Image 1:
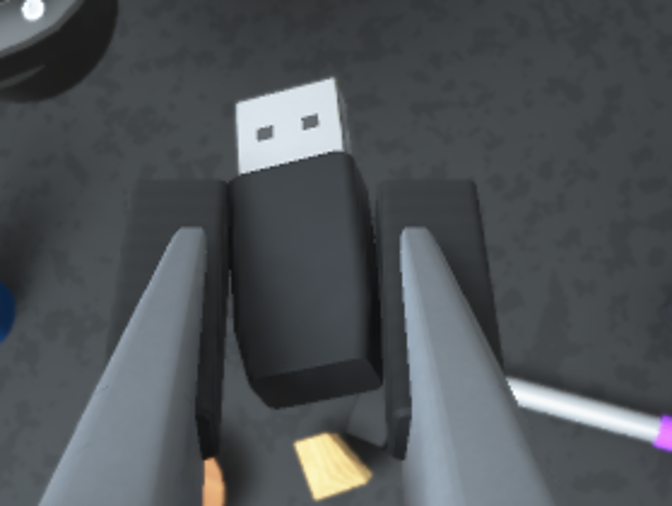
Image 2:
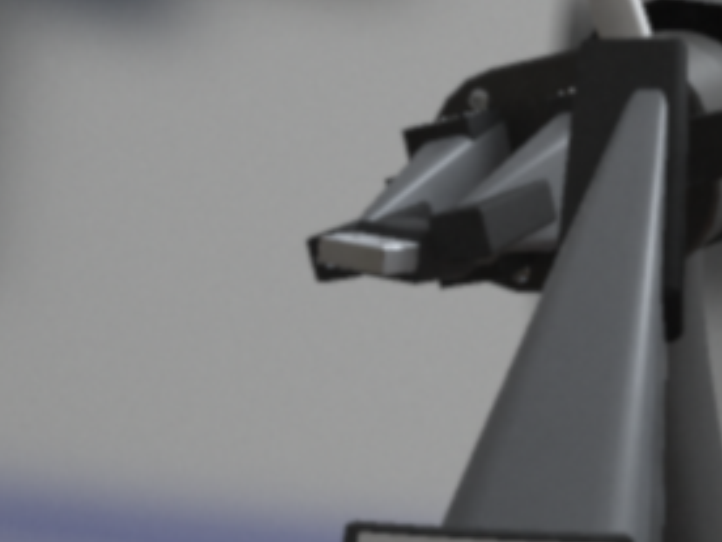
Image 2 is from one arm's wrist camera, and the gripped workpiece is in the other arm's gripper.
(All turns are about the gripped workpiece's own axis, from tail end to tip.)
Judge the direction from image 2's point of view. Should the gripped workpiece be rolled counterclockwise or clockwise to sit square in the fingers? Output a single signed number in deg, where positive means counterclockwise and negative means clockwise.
17

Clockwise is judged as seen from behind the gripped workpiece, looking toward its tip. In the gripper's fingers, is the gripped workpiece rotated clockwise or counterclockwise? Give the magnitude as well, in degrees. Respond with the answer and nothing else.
17 degrees counterclockwise
